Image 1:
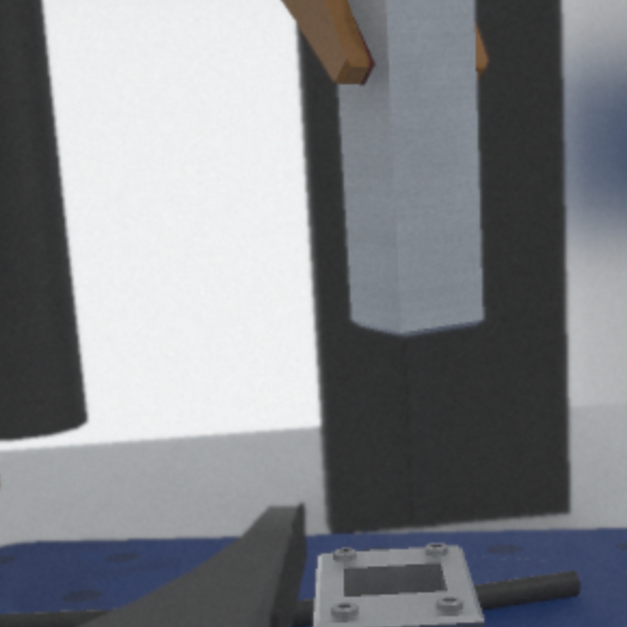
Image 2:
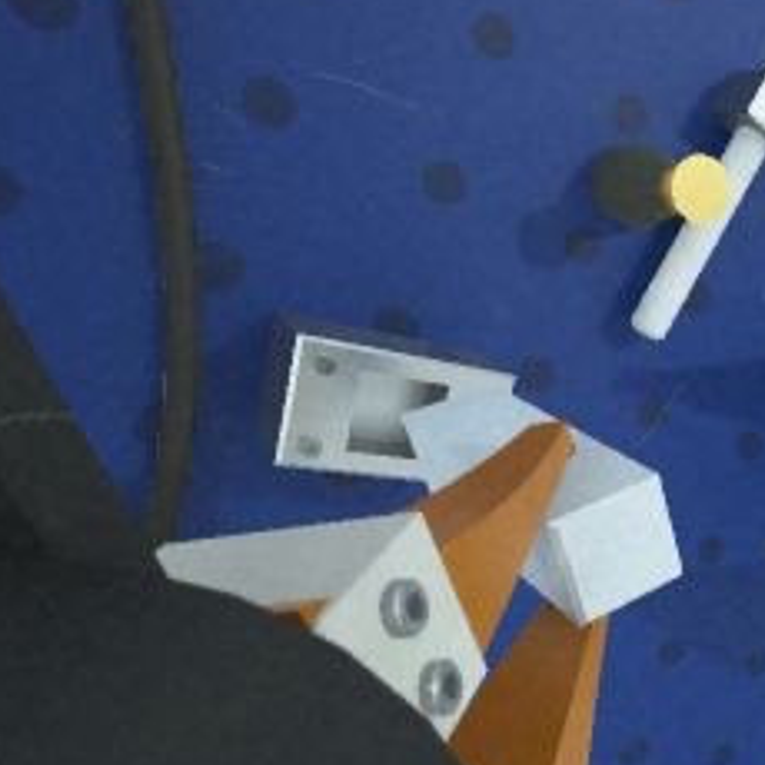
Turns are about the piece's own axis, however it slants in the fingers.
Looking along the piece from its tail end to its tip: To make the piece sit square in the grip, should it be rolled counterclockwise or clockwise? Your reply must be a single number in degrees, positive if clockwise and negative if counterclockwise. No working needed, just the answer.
0
